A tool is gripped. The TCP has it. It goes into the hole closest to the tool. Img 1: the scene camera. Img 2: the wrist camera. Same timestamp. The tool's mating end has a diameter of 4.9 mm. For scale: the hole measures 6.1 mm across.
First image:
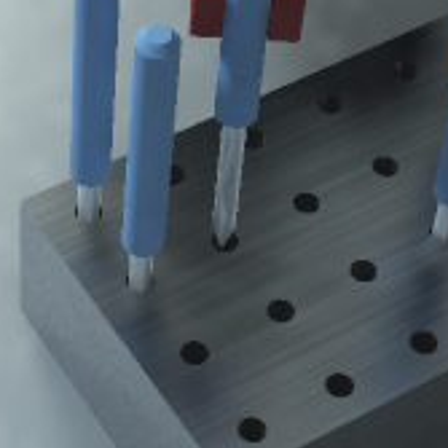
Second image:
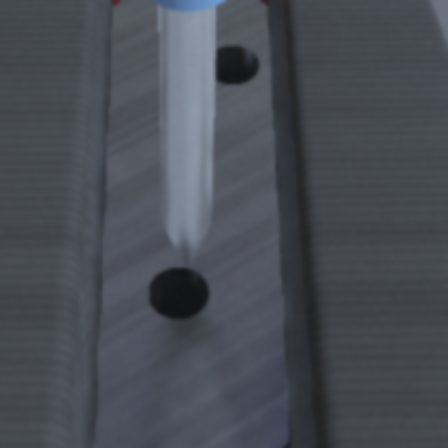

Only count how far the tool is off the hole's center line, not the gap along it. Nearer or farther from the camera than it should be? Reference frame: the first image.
nearer
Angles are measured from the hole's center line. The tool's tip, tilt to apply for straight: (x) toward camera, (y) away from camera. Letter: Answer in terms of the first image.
y
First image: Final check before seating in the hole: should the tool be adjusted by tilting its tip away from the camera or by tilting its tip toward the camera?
It should be adjusted by tilting its tip 3° away from the camera.
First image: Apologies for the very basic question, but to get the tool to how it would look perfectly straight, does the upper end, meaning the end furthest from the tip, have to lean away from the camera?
No
